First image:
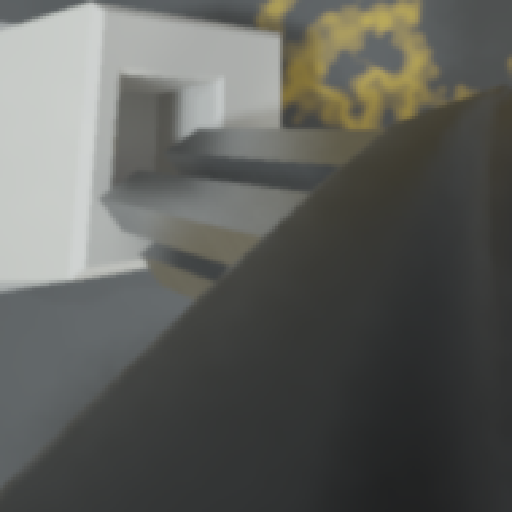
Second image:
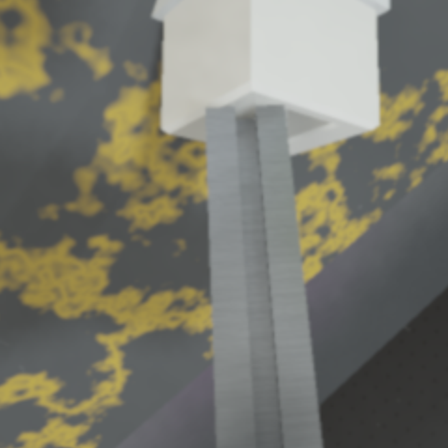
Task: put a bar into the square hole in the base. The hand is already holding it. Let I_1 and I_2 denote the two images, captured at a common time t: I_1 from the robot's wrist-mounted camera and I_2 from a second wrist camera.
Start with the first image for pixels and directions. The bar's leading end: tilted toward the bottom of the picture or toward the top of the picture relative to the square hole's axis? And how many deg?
5° up
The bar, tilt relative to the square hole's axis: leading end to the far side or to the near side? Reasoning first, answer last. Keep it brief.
Leading end at (180, 204)
30 mm back along its center line: (254, 219)
If it were straight, that would be at (297, 193)
The difference has a component of 38.7 px to the near side
At about 4.93 px/mm, that's 38.7 / 4.93 = 7.8 mm
Its back end leans asin(7.8 / 30) = 15° that way, so its leading end points to the far side
Final answer: Far side
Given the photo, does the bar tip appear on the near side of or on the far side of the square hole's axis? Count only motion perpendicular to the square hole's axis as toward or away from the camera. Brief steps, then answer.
The first image: leading end at (180, 204), square hole at (172, 130)
The second image: leading end at (245, 128), square hole at (284, 127)
Let g be the gap along the axis, d the offset away from the first image's camera, and s the offset downward in the first image
s ≈ 13.8 mm
In the first image it looks 0.3 mm out along the axis: 0.58 g + 0.81 d - 0.06 s = 0.3
In the second image it looks 0.3 mm out along the axis: 0.95 g + 0.26 d - 0.19 s = 0.3
Solving: g = 3.4 mm, d = -1.0 mm
Final answer: Near side
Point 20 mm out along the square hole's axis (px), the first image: (243, 119)
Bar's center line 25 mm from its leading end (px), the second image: (251, 212)
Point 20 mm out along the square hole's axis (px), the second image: (284, 194)
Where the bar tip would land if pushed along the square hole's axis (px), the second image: (245, 116)
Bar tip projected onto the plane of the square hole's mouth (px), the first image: (168, 205)
